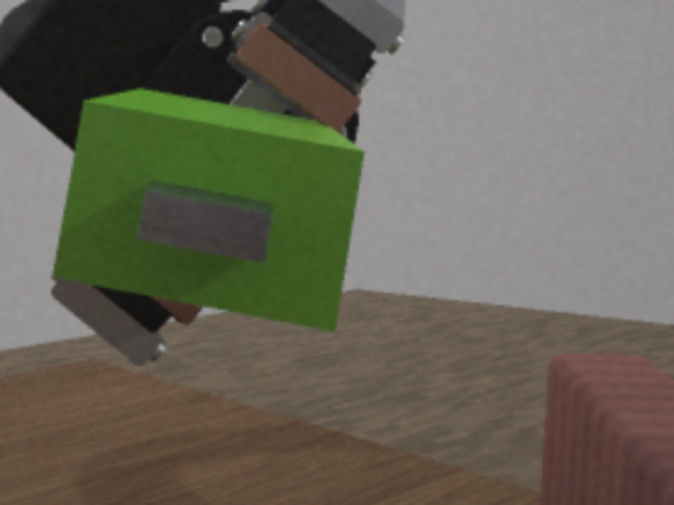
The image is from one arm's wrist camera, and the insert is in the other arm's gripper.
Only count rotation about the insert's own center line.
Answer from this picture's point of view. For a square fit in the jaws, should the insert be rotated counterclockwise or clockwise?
Clockwise
